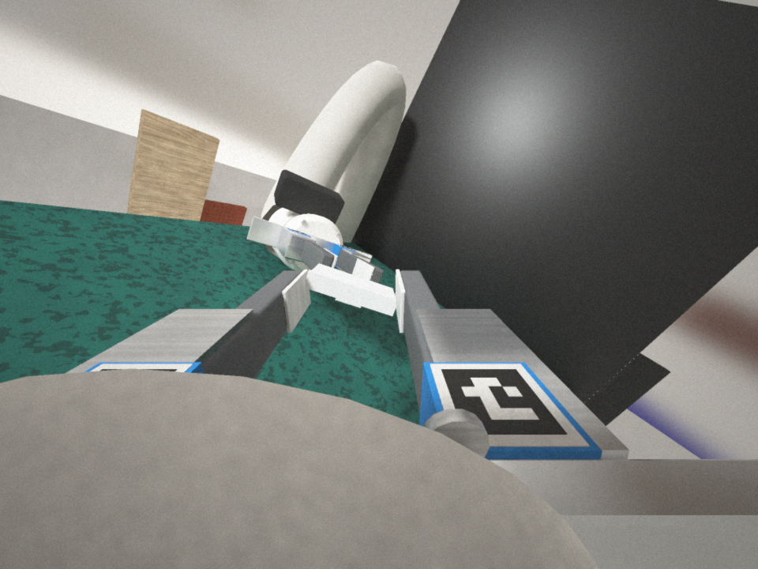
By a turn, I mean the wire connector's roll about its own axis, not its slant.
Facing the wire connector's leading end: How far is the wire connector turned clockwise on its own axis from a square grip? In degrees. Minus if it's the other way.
-20
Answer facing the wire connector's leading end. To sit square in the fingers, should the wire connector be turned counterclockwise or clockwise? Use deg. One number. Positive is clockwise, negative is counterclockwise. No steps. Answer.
20
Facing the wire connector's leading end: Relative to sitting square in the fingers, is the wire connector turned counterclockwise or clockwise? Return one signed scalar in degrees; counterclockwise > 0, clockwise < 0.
20
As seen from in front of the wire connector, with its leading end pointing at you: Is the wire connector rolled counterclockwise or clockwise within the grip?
counterclockwise
